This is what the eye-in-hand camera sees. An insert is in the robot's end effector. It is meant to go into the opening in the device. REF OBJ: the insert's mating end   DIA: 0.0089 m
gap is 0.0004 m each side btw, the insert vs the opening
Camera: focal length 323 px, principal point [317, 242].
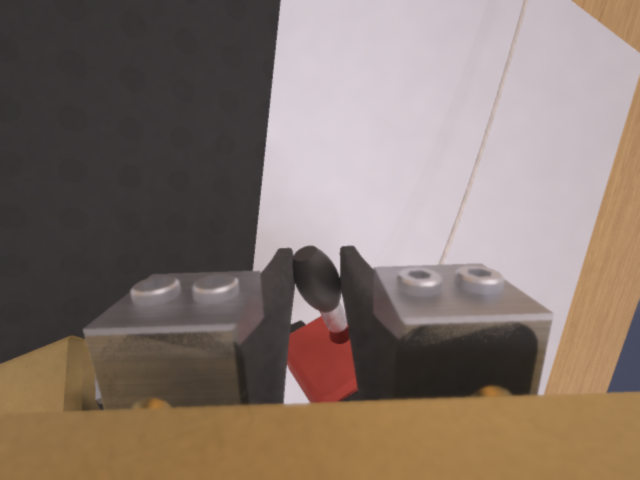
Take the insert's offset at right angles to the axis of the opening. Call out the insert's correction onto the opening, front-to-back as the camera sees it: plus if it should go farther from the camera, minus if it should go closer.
+2.9 mm

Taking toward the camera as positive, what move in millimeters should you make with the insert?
-2.9 mm

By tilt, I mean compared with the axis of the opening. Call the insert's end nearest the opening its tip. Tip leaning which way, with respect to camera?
Toward the camera.

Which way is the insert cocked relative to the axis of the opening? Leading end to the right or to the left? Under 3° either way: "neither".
Right

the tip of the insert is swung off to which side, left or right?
right

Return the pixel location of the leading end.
[338, 325]

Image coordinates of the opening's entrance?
[340, 334]

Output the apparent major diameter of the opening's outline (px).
22 px

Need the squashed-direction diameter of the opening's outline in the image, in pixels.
18 px

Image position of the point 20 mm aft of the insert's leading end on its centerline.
[321, 289]

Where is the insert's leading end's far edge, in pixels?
[337, 318]

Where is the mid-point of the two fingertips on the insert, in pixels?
[317, 268]

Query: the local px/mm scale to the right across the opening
2.3

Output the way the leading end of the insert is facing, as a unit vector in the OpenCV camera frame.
[0.34, 0.80, 0.50]

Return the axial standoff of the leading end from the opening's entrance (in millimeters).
9.6 mm

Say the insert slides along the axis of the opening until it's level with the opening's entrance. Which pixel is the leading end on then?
[340, 340]

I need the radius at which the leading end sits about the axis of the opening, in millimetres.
2.9 mm
